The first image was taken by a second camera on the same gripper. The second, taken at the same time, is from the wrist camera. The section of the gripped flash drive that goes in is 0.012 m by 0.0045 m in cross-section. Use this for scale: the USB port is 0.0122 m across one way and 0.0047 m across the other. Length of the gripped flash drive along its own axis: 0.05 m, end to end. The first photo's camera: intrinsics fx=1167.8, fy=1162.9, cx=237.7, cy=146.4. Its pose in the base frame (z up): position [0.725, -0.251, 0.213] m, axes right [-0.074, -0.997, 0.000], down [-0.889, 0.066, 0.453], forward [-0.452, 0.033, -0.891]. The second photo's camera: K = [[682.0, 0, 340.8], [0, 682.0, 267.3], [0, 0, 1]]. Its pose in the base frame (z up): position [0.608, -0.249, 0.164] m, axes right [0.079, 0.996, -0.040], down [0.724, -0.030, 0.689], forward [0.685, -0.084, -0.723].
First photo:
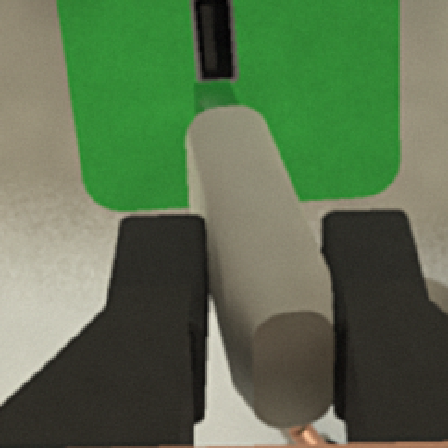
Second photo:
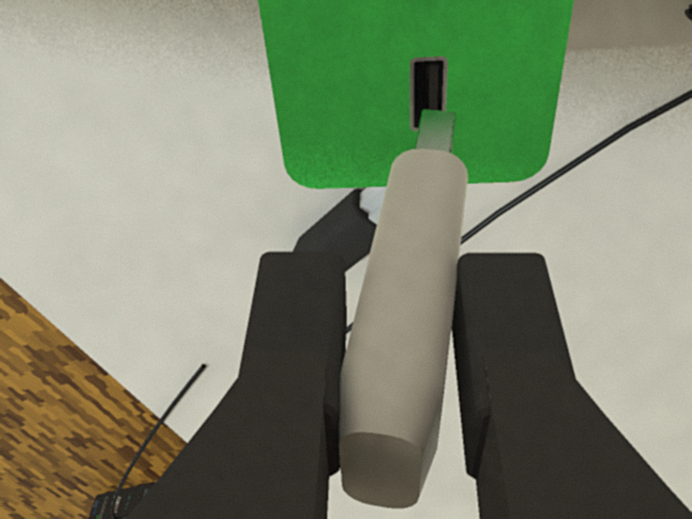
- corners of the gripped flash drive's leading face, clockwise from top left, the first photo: (193, 82), (229, 79), (232, 166), (197, 169)

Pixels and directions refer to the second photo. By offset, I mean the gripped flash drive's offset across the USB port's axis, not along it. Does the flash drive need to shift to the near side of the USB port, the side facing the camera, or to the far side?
far

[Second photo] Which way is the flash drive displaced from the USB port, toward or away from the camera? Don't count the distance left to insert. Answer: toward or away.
toward
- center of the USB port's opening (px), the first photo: (214, 39)
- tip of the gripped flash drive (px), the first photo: (213, 124)
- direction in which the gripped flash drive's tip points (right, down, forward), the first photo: [-0.16, -0.44, 0.89]
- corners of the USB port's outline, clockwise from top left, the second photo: (413, 61), (443, 59), (441, 127), (413, 128)
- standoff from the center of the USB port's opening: 20.3 mm
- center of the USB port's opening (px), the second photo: (428, 95)
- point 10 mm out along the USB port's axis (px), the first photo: (213, 67)
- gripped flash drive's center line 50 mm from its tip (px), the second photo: (380, 469)

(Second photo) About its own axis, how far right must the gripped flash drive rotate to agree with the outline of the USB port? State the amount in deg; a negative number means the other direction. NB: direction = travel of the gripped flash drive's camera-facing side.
-2

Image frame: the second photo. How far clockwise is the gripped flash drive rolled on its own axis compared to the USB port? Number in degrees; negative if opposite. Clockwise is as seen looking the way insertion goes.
2
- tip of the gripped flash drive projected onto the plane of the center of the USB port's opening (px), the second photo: (428, 76)
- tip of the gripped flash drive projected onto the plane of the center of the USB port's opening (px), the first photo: (216, 61)
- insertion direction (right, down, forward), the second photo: [0.04, -0.69, 0.72]
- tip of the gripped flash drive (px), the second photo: (436, 147)

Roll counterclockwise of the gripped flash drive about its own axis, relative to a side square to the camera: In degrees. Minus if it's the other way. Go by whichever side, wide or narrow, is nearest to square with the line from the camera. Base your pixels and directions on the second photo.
5

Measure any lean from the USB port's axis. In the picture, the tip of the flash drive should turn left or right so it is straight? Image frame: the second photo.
left

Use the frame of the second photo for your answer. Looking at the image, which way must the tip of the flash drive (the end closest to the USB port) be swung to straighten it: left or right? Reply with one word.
left
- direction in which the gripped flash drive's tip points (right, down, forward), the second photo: [0.20, -0.69, 0.70]

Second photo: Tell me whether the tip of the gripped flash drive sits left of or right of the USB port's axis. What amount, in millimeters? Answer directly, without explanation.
right, 0.4 mm
